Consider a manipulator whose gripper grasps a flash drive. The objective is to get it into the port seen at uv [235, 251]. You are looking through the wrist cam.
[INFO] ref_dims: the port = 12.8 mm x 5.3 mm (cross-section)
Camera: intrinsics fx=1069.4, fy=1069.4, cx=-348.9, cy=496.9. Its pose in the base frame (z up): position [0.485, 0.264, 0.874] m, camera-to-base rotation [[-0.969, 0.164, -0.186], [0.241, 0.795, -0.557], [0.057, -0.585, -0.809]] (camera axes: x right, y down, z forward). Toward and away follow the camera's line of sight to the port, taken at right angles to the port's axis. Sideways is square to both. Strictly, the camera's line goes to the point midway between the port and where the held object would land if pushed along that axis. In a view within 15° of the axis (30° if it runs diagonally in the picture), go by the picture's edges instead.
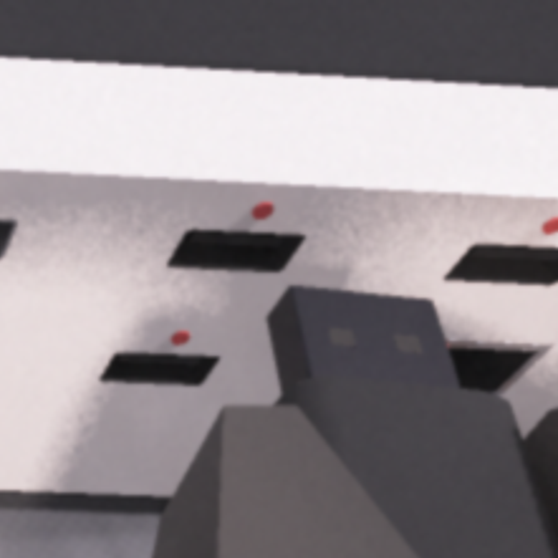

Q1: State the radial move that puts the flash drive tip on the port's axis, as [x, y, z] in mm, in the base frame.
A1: [-0.1, 0.0, -8.9]

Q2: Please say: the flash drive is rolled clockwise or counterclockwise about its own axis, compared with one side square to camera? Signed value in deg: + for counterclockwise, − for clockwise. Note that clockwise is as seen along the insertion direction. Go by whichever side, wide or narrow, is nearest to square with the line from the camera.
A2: -35

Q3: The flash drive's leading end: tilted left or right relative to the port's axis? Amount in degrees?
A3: Right, 9°

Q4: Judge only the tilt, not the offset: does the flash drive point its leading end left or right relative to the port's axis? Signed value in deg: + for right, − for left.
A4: 9

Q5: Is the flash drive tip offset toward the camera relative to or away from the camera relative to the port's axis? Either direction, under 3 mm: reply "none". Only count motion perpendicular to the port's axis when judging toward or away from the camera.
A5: Toward
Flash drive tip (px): [347, 307]
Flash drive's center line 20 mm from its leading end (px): [395, 499]
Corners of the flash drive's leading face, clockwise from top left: [289, 282], [434, 297], [403, 331], [264, 317]
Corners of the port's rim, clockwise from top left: [187, 228], [308, 234], [281, 273], [164, 267]
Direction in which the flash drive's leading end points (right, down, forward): [0.14, -0.84, 0.52]
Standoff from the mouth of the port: 17.5 mm
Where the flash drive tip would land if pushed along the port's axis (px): [279, 180]
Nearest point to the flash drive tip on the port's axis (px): [293, 376]
